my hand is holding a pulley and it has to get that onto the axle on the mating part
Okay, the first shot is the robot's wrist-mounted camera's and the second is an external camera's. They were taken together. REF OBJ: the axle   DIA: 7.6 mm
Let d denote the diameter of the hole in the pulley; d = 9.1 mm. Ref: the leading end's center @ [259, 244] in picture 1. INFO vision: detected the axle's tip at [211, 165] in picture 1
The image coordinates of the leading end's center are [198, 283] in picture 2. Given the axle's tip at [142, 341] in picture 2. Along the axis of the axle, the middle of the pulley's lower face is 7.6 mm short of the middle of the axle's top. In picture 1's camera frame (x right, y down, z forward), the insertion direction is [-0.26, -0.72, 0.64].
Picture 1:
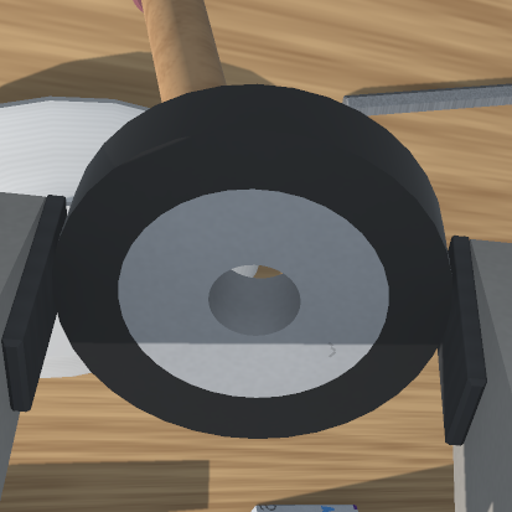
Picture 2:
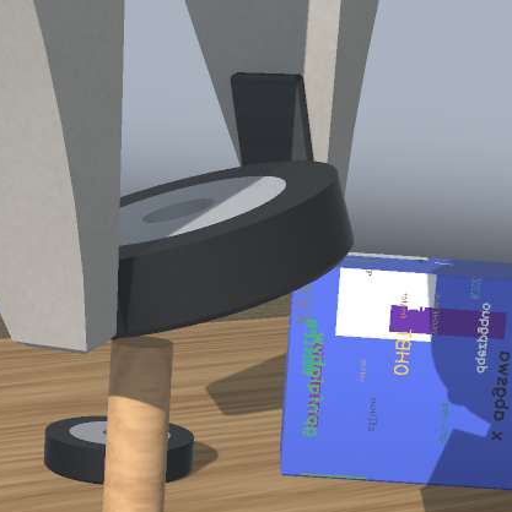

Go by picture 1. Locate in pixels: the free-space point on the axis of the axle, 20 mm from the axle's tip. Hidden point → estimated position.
[246, 313]
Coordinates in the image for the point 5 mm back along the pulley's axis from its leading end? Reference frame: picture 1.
[256, 274]
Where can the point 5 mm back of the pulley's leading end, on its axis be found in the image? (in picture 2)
[187, 244]
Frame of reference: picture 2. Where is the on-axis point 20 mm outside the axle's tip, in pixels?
[151, 178]
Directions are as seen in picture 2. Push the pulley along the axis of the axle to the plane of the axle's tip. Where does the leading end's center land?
[194, 344]
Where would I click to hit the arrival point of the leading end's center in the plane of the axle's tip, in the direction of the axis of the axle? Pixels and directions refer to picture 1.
[245, 193]
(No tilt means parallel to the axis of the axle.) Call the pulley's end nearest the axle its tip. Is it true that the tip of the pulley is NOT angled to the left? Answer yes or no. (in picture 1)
yes
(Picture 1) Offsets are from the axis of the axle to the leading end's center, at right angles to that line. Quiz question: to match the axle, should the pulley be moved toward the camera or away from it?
Toward it
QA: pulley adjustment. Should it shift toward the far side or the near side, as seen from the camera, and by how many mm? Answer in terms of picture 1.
Near side, 5.7 mm
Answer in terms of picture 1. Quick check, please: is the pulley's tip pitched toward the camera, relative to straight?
No
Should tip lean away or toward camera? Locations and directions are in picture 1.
toward
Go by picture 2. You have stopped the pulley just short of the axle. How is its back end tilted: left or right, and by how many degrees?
Left, 18.3°
